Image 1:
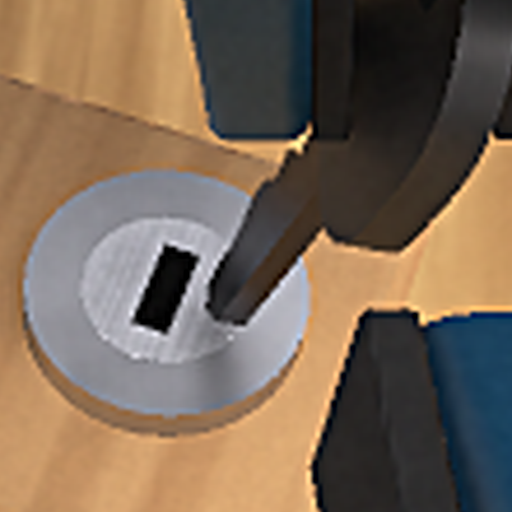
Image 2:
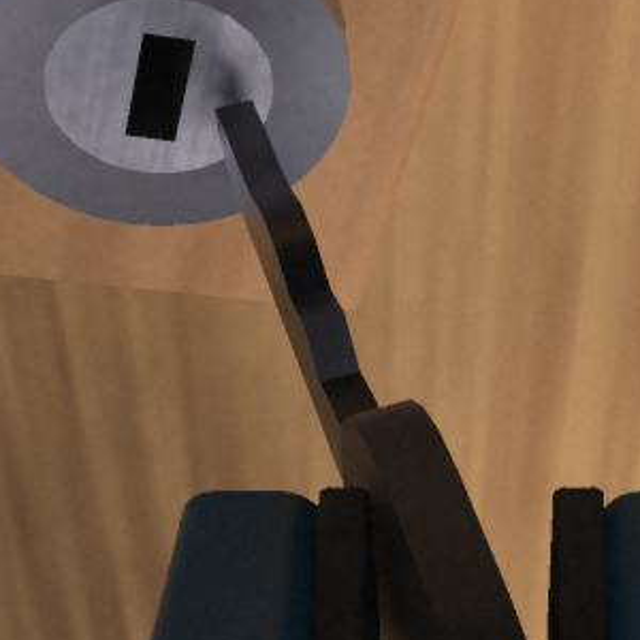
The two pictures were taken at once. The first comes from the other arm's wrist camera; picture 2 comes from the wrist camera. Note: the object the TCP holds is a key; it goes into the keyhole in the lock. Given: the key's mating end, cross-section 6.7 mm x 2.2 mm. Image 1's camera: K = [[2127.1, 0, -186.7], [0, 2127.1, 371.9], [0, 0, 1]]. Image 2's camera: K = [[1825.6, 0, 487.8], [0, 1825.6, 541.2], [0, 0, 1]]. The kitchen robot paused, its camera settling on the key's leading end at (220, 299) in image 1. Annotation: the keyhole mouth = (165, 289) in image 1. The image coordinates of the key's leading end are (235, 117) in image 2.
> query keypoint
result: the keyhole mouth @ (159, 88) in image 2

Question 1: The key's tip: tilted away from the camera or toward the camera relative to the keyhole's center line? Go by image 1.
Away

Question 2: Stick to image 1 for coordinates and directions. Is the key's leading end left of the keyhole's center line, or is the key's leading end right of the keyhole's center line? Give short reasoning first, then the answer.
Tip at (220, 299), keyhole at (165, 289)
Gap along the axis ≈ 1.4 mm
Pushed straight in, it lands at (218, 308)
Its miss has a component of 55.2 px right
Scale that way ≈ 13.36 px/mm
Offset = 55.2 / 13.36 = 4.1 mm
Answer: Right

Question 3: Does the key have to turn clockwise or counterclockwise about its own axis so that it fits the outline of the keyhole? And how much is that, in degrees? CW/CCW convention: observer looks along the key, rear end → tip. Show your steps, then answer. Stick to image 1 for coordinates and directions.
Across its tip, its midline runs from (206, 297) to (234, 302)
Matched to the keyhole, that would run from (207, 293) to (233, 305)
So it's rolled about 17° counterclockwise
Answer: Clockwise, 17°

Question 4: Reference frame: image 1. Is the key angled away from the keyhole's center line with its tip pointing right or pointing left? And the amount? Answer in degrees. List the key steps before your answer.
Tip at (220, 299)
30 mm back along its center line: (369, 102)
If it were straight, that would be at (269, 63)
The difference has a component of 105.0 px right
At about 16.37 px/mm, that's 105.0 / 16.37 = 6.4 mm
Its rear end leans asin(6.4 / 30) = 12° that way, so its tip points left
Answer: Left, 12°

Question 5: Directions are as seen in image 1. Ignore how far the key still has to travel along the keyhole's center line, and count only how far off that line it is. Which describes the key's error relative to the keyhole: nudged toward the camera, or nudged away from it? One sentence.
It's nudged toward the camera.

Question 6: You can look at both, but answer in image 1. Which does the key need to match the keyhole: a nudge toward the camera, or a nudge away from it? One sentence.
It needs a nudge away from the camera.

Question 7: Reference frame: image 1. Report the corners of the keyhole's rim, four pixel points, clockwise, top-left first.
(164, 244), (200, 256), (167, 335), (130, 322)

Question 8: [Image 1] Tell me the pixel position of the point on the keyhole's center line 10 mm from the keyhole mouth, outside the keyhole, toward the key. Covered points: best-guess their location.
(177, 219)

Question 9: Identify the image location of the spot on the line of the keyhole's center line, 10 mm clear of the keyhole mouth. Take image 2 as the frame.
(165, 215)

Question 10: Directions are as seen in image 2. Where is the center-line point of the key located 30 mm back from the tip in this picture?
(401, 546)

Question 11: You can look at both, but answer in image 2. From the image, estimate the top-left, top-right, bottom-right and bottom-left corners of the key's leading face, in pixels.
(214, 108), (251, 99), (255, 125), (218, 134)

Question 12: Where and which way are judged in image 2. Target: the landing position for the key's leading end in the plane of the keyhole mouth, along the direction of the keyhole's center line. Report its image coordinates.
(233, 100)
